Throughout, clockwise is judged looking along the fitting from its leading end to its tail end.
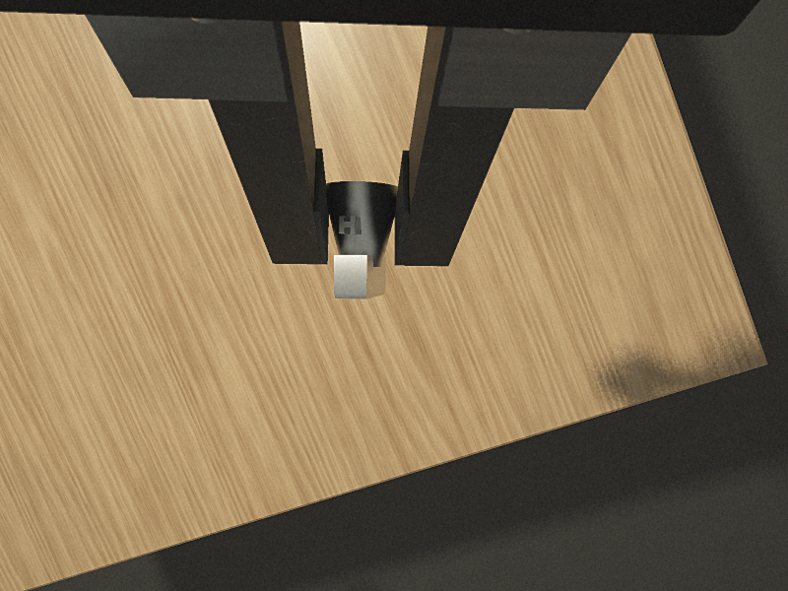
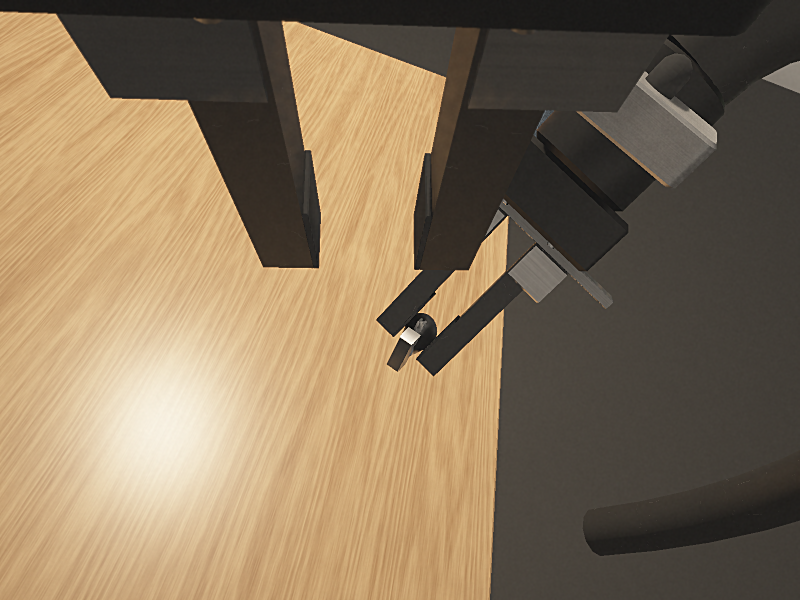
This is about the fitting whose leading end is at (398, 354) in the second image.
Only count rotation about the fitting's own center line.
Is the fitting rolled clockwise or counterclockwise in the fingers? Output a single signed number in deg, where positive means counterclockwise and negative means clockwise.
13.4
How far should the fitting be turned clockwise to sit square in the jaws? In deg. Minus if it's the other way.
13.4
